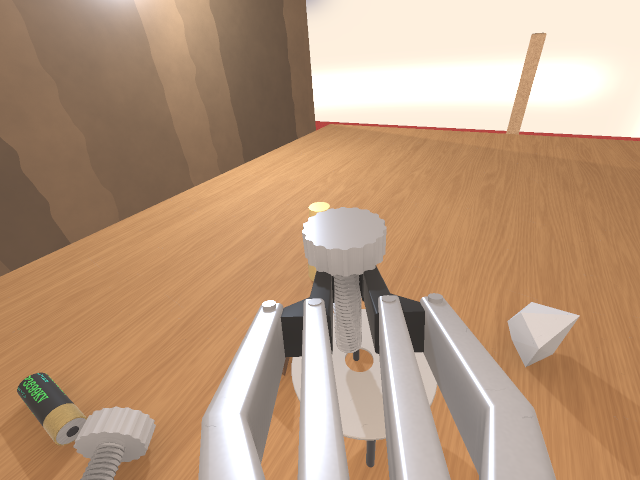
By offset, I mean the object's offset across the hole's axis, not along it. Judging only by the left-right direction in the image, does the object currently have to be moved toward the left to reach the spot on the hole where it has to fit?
No

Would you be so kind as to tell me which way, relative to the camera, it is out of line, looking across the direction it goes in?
Away from the camera

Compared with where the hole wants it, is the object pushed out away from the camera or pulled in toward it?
Pushed out

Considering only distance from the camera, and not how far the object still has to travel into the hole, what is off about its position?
It is too far from the camera
